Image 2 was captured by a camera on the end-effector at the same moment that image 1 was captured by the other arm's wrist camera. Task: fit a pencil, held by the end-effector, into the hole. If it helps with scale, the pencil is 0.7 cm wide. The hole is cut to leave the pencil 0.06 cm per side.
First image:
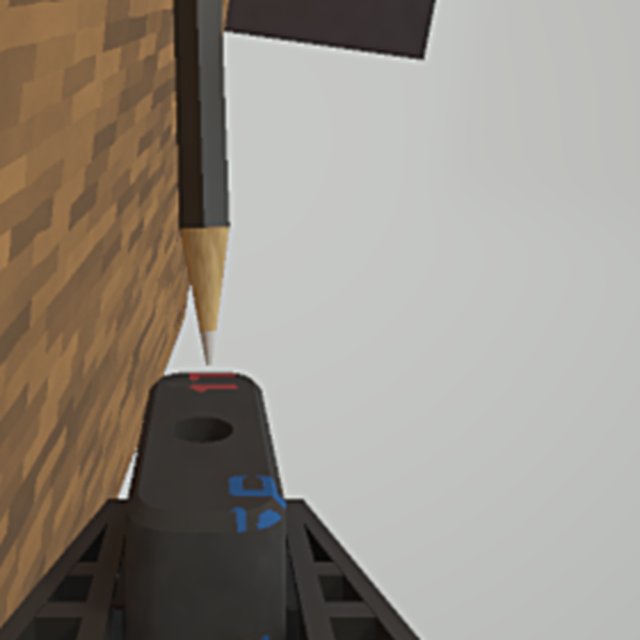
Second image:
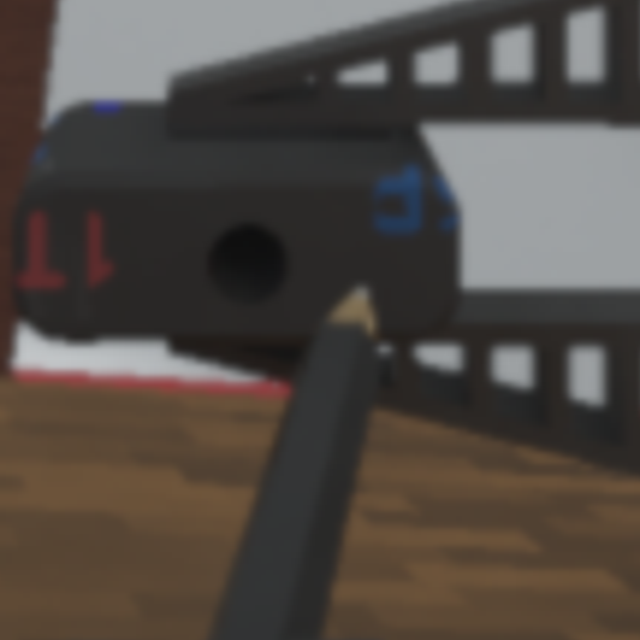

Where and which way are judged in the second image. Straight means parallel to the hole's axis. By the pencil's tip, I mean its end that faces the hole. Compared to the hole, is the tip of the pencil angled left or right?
Right.

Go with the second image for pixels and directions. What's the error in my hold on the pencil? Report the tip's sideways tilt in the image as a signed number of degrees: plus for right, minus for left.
10°

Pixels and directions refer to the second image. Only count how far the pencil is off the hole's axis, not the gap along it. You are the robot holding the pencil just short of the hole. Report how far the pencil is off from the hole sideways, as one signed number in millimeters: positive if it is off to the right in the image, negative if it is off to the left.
+10 mm

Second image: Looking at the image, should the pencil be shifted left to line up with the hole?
Yes

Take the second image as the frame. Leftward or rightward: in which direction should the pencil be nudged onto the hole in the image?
Leftward
